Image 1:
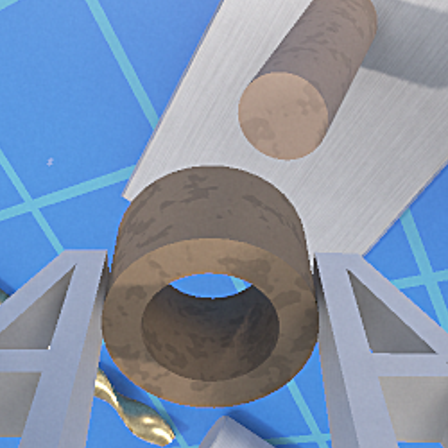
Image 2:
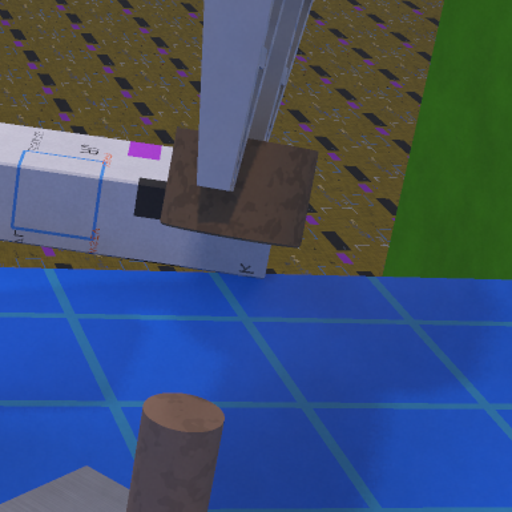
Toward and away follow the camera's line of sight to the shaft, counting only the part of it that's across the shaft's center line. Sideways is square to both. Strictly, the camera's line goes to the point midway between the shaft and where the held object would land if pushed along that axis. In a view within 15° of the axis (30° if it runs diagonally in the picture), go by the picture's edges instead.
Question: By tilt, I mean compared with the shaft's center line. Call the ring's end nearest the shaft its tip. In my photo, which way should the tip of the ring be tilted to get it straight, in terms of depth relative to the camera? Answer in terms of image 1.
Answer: Toward the camera

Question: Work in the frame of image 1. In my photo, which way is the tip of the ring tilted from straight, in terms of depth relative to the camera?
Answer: Away from the camera

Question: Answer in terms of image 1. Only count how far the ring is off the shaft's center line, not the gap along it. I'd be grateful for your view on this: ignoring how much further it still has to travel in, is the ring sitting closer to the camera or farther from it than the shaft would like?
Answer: farther

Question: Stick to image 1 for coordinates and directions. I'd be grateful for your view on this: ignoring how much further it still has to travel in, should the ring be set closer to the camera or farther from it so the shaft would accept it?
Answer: closer

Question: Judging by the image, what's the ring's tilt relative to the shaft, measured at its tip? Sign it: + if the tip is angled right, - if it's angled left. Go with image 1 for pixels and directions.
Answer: -16.0°

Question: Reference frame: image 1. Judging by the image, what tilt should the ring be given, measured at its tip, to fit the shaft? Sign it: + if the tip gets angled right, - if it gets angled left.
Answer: 16.0°

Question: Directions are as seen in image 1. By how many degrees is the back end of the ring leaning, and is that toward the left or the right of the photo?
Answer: 16.0°, toward the right.
